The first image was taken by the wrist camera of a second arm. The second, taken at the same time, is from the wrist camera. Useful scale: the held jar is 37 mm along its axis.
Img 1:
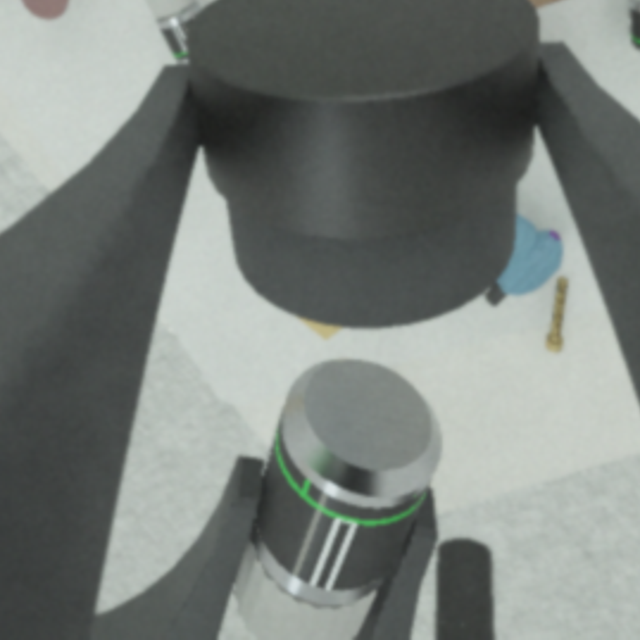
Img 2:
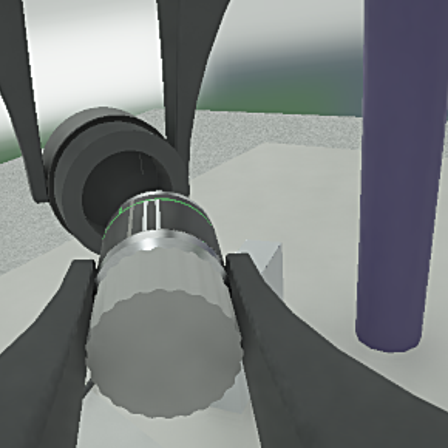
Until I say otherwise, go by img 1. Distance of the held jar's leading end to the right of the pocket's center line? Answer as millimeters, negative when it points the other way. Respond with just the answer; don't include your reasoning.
-2.0

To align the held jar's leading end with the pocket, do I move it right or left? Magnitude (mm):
2.0 mm right

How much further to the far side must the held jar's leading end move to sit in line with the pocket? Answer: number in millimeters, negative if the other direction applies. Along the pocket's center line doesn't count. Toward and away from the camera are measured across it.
0.3

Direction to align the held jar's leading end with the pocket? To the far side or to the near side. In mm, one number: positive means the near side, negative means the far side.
-0.3

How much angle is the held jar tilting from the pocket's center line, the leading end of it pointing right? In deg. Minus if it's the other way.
18

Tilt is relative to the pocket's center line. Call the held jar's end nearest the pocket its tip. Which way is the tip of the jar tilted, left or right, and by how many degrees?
Right, 18 degrees
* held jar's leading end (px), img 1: (368, 411)
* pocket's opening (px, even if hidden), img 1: (373, 227)
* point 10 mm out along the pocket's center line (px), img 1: (377, 298)
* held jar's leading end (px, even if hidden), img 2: (159, 241)
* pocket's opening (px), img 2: (128, 197)
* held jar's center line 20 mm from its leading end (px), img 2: (161, 293)
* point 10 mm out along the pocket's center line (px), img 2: (141, 211)
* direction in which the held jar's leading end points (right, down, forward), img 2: [-0.01, -0.46, 0.89]
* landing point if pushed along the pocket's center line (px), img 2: (120, 197)
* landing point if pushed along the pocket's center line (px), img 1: (355, 230)
